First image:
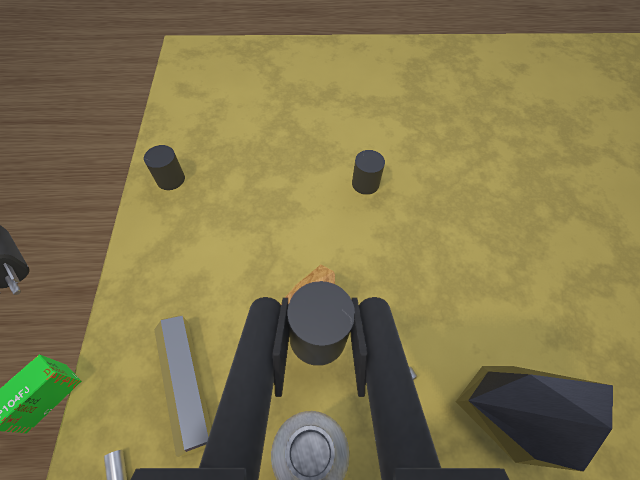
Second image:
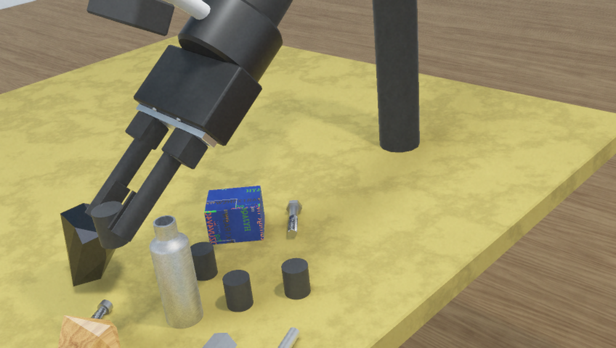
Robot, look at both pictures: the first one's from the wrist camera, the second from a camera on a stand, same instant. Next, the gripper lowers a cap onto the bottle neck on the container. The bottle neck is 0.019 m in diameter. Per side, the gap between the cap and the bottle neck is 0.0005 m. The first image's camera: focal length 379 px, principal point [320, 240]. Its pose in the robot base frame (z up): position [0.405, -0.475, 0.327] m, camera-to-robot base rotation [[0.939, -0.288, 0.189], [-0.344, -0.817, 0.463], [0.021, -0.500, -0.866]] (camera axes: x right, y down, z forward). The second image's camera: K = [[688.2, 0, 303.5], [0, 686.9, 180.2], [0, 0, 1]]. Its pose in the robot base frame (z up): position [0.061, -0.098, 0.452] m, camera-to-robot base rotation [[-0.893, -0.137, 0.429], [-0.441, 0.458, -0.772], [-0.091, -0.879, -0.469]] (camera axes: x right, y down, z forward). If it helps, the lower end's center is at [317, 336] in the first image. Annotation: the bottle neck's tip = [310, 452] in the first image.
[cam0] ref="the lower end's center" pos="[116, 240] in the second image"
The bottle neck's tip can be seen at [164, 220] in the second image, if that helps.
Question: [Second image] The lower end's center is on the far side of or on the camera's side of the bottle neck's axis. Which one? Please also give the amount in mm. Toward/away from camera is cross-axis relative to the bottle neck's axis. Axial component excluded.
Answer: 15.9 mm to the camera's side

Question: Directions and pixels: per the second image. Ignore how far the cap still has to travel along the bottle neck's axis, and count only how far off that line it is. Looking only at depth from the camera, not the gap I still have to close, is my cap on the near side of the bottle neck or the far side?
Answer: It's on the near side.

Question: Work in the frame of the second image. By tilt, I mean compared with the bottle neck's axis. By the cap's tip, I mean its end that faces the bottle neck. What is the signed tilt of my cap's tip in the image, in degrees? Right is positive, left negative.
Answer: 2°

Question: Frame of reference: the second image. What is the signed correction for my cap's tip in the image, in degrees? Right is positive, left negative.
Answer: -2°

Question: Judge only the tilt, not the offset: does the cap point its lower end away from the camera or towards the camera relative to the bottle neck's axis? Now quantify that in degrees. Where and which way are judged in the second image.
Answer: 1 degree towards

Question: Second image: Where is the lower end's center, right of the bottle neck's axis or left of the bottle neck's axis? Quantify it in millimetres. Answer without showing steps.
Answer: 40.4 mm left

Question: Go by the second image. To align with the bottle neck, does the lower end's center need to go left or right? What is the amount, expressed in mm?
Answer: 40.4 mm right
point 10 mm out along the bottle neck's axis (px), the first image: [310, 452]
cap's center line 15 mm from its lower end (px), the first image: [319, 325]
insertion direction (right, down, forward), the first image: [-0.02, 0.50, 0.87]
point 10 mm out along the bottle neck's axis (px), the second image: [161, 210]
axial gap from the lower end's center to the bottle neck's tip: 1.5 mm
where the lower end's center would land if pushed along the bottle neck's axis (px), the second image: [116, 242]
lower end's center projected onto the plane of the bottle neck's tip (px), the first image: [317, 337]
